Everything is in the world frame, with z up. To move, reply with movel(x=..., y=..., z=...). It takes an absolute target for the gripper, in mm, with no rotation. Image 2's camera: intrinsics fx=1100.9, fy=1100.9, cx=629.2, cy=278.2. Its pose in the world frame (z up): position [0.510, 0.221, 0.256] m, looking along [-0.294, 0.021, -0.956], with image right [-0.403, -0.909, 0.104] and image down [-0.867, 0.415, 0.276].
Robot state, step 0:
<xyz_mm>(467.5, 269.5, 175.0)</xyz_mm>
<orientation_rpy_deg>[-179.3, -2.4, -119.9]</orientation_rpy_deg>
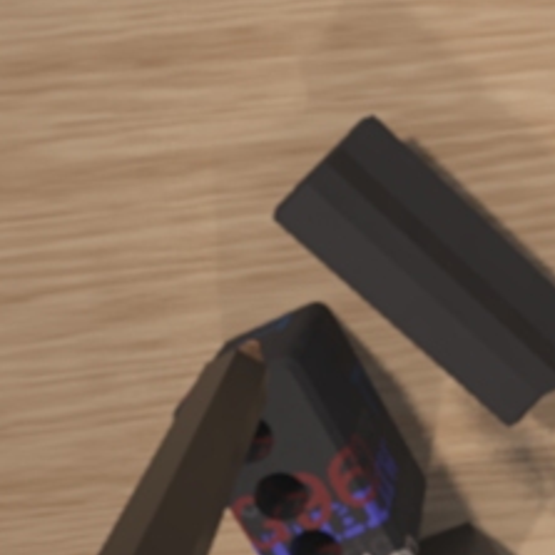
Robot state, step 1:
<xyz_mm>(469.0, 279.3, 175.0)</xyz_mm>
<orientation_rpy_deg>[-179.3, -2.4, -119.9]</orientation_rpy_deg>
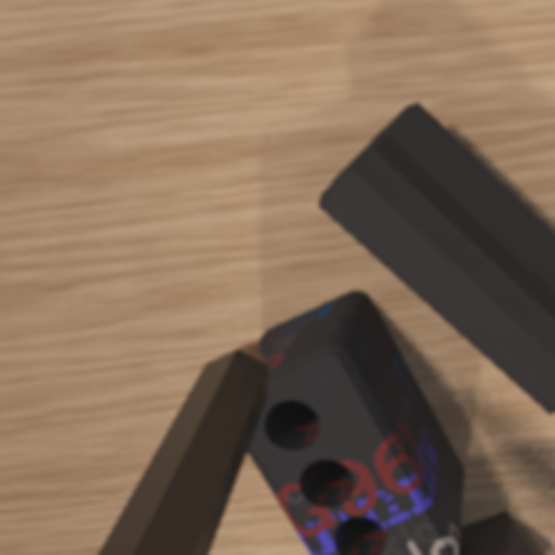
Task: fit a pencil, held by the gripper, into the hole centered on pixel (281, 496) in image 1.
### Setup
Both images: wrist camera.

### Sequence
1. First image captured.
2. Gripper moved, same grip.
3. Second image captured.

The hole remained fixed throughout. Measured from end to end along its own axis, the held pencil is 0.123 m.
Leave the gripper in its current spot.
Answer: movel(x=469.0, y=279.3, z=175.0)
